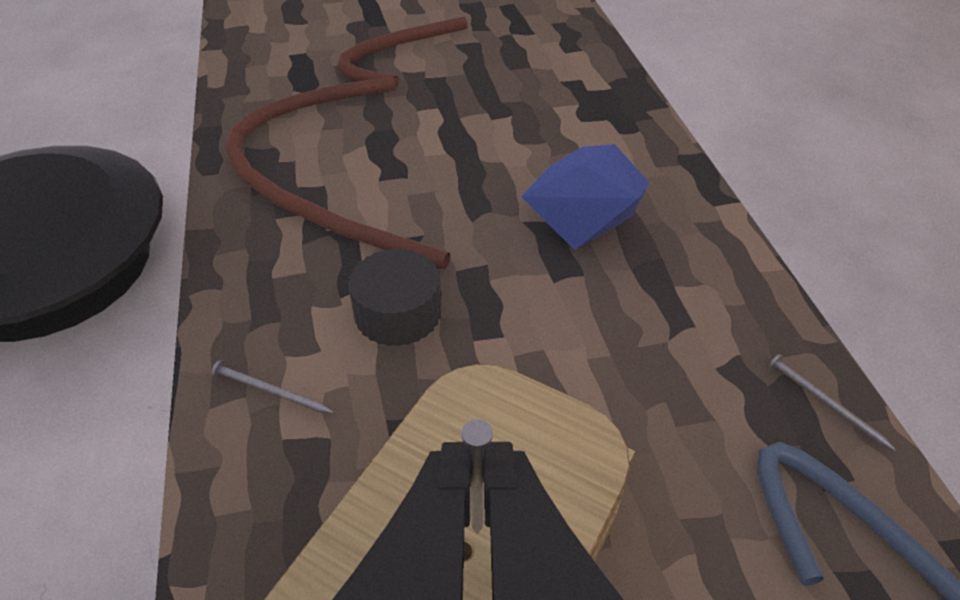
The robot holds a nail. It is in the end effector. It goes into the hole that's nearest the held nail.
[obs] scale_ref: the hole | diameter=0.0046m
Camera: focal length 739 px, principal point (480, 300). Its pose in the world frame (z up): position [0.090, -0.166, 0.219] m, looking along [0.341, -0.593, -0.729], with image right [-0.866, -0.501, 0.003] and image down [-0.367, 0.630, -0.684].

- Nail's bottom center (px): (477, 533)
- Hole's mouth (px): (462, 550)
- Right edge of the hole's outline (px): (472, 549)
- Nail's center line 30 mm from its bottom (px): (477, 460)
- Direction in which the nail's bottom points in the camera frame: [0.00, 0.68, 0.73]
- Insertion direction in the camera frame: [0.00, 0.68, 0.73]
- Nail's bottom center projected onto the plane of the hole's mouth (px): (477, 547)
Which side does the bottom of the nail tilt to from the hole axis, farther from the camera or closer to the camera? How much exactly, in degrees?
0°
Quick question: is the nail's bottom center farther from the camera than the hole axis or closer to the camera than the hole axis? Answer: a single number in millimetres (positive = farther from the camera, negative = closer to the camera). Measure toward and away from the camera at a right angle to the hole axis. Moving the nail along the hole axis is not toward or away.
0.5
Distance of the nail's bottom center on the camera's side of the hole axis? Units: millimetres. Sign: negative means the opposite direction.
-0.5
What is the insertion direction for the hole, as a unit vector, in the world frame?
[0.00, 0.00, -1.00]
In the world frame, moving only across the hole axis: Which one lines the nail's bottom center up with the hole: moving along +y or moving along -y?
+y
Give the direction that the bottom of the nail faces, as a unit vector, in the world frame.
[0.00, 0.00, -1.00]
